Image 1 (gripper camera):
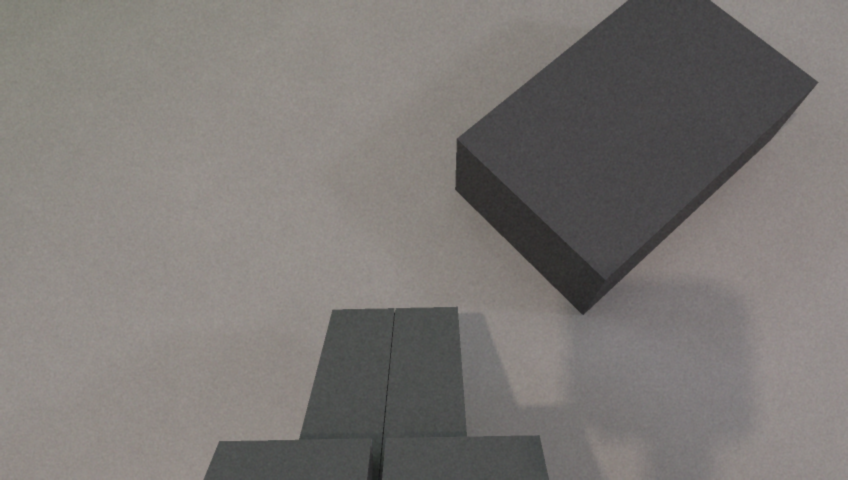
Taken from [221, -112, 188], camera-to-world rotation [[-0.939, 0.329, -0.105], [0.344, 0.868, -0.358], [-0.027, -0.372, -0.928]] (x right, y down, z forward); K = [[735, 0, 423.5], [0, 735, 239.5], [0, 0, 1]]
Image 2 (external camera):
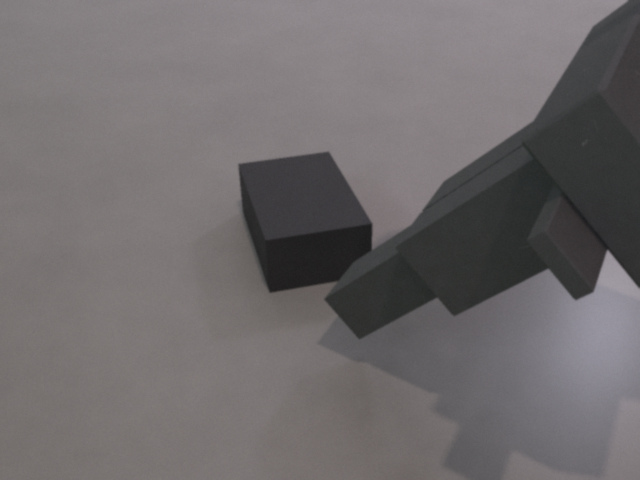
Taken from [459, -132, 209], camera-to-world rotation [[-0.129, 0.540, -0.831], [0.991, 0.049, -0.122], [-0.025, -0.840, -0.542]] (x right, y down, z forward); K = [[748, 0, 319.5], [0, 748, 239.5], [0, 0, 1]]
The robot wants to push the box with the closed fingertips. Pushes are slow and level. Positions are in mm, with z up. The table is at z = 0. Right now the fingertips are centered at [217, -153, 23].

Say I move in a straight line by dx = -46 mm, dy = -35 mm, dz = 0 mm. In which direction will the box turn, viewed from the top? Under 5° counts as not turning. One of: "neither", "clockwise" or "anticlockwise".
clockwise

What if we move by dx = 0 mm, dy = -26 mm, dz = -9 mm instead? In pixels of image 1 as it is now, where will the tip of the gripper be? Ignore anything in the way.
[365, 261]

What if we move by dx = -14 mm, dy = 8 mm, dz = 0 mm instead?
[468, 358]

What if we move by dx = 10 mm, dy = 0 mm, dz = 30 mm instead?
[339, 328]

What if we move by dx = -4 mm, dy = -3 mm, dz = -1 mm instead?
[409, 331]

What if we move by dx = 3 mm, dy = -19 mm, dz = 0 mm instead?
[359, 277]

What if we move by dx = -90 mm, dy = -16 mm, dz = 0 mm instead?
[715, 164]
